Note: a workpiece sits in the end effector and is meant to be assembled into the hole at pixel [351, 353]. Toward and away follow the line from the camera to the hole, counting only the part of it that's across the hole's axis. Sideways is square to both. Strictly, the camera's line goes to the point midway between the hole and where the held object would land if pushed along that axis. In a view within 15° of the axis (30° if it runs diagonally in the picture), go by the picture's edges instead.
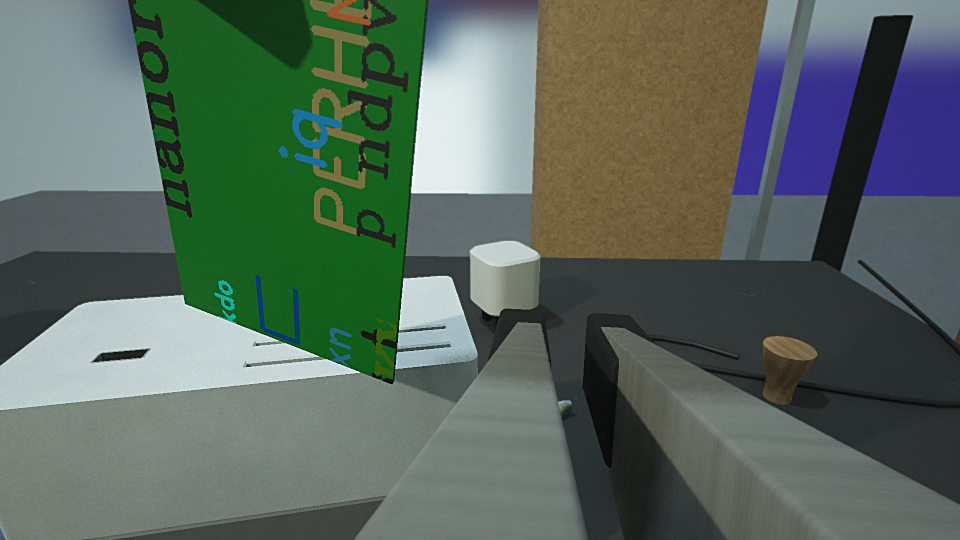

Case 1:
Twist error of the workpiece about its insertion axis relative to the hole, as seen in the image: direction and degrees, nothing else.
clockwise 29°
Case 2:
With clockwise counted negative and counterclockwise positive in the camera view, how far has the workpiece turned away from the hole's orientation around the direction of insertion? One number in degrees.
-29°
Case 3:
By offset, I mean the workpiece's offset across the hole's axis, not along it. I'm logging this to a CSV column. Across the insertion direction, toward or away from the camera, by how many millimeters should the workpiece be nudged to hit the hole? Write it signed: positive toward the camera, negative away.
-19
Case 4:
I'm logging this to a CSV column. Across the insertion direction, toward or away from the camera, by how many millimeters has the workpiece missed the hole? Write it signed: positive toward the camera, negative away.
19
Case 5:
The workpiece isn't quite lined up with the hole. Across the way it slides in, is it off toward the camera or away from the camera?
toward
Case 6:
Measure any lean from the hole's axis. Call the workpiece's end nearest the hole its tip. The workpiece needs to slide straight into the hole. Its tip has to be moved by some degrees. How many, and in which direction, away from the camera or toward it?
12 degrees, toward the camera.
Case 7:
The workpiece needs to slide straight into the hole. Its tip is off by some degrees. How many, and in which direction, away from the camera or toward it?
12 degrees, away from the camera.
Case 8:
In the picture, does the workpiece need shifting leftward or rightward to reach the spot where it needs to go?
It needs shifting rightward.
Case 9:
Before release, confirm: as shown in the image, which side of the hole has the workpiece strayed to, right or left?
Left
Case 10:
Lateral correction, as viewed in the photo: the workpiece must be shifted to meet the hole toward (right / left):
Right
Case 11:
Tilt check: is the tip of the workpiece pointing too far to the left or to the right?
left
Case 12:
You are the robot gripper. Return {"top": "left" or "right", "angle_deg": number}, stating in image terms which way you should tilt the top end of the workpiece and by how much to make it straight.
{"top": "left", "angle_deg": 5}
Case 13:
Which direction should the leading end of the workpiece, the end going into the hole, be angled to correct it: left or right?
right
